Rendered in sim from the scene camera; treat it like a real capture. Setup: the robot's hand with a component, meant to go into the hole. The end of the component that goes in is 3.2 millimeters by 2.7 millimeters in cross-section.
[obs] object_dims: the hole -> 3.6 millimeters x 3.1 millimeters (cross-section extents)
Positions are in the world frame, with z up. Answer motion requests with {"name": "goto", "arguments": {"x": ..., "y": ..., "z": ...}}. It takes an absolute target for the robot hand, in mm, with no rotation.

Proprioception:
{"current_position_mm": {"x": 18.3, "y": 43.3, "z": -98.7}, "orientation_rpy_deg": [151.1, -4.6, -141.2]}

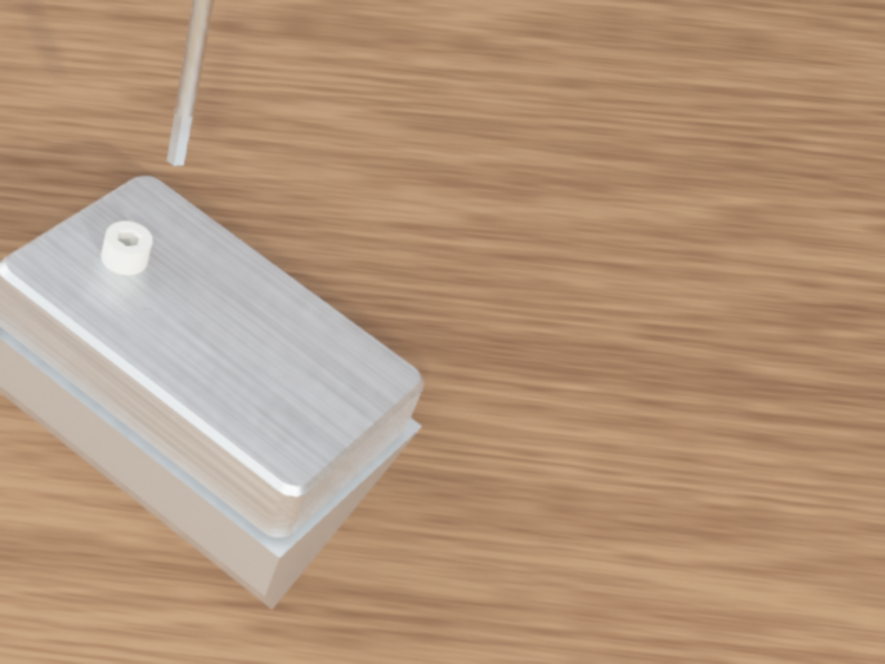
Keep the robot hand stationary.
{"name": "goto", "arguments": {"x": 18.3, "y": 43.3, "z": -98.7}}
